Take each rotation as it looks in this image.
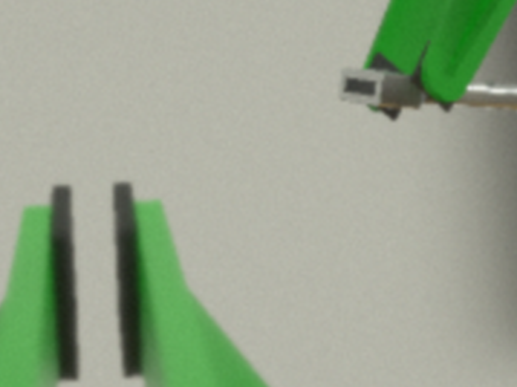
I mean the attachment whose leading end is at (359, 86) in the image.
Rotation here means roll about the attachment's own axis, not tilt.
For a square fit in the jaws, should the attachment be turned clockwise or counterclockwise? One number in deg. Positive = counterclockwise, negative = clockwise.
13

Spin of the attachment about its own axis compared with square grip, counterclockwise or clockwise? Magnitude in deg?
clockwise, 13 degrees
